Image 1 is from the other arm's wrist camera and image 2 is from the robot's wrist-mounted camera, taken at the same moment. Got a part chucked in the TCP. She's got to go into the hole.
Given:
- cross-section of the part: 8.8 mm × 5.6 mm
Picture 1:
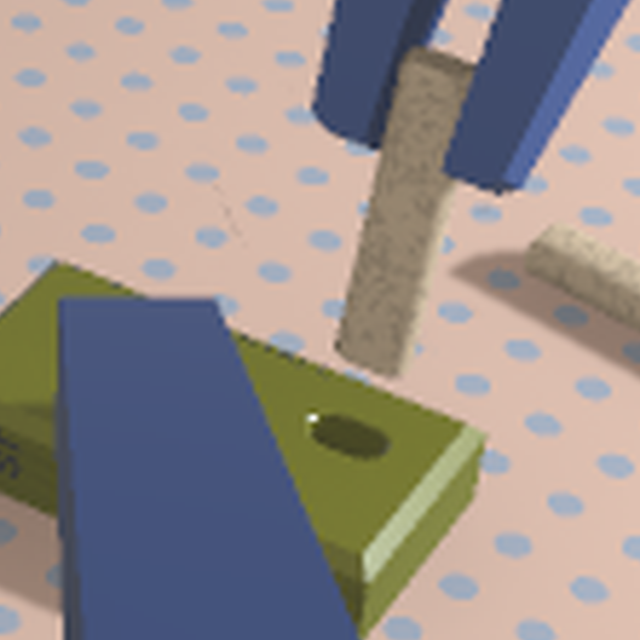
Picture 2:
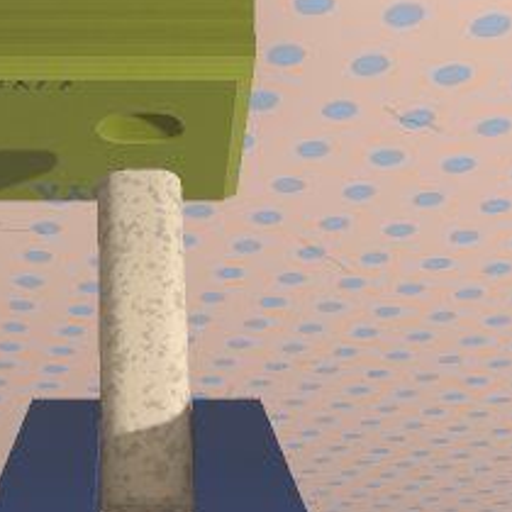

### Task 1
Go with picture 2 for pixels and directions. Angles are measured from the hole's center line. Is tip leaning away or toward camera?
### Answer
away
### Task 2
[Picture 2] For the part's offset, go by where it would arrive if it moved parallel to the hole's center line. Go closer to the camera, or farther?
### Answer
Farther.
